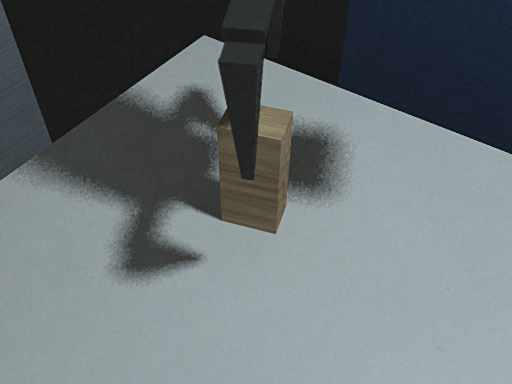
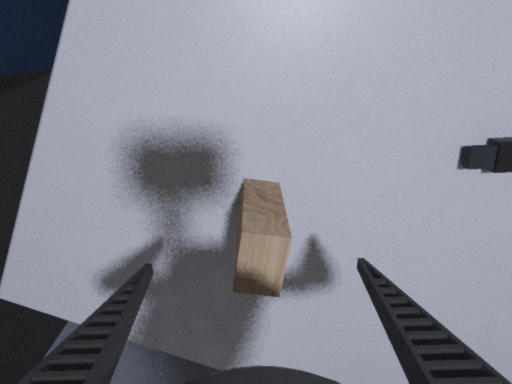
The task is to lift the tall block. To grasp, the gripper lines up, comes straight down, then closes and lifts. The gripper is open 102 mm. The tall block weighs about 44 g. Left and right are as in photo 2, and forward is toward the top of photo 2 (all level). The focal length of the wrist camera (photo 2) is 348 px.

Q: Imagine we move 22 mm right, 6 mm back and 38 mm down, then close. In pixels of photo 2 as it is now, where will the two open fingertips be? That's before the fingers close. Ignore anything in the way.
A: (206, 240) and (374, 235)

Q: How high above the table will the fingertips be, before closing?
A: 47 mm

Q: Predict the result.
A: It's held firmly, and lifts cleanly.

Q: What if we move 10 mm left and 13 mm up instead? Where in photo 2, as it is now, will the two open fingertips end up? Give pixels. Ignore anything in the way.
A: (123, 284) and (343, 279)

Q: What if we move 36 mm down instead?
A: (168, 233) and (339, 229)

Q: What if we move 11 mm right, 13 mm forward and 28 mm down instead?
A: (183, 220) and (364, 215)

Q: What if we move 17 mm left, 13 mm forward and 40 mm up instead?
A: (74, 301) and (345, 294)
